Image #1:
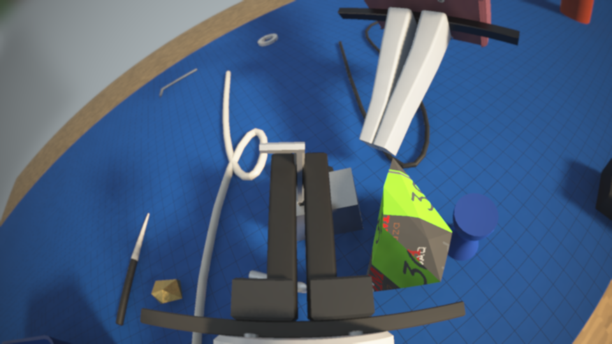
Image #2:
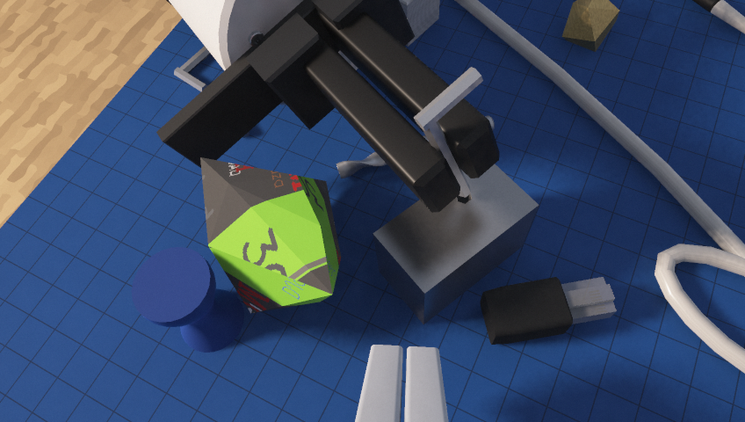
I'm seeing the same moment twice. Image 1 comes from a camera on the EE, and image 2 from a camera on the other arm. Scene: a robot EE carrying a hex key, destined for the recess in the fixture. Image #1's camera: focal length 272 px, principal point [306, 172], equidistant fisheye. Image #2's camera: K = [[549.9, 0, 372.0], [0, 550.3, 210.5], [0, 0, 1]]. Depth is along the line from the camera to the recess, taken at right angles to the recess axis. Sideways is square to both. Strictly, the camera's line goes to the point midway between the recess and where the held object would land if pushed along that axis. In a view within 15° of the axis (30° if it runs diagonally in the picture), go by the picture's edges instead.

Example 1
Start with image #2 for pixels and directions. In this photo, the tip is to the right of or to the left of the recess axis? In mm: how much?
0 mm
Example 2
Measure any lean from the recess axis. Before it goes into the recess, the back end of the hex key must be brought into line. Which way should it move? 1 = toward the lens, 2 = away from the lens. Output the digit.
2
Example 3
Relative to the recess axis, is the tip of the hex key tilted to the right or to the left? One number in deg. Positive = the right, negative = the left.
15
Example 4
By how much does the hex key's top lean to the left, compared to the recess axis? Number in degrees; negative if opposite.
15
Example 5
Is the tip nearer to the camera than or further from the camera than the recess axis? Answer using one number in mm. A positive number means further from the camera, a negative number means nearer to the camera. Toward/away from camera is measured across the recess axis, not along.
0
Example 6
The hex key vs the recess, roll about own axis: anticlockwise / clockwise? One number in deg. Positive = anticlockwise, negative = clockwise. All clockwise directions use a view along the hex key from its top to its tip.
-2
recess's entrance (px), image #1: [301, 202]
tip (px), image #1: [300, 199]
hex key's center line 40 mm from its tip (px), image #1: [299, 154]
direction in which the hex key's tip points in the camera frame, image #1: [-0.01, 0.55, 0.84]
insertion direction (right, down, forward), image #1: [0.27, 0.59, 0.76]
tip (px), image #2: [464, 191]
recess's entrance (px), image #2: [463, 196]
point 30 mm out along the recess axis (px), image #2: [472, 140]
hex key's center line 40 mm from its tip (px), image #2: [431, 127]
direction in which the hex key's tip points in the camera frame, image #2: [0.35, 0.35, 0.87]
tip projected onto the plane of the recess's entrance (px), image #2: [463, 196]
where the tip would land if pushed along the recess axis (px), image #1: [301, 202]
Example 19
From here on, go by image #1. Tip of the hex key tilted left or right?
Left
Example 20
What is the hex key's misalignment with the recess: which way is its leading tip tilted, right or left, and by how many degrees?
Left, 13 degrees
